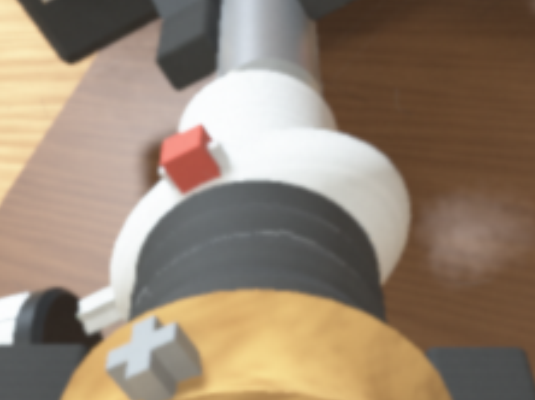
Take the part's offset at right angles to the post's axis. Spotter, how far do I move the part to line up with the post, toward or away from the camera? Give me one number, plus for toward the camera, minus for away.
-3 mm

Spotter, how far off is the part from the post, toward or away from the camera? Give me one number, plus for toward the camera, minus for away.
+3 mm

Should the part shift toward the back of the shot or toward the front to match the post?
Toward the back

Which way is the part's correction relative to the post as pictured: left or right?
Right

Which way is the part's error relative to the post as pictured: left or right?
Left

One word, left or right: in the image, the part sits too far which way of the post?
left
